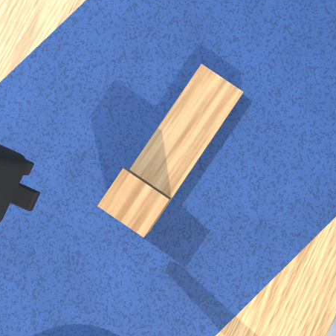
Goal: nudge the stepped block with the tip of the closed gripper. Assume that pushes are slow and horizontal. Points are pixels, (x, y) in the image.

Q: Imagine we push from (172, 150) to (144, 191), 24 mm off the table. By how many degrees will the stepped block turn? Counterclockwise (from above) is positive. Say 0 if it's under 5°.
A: 0
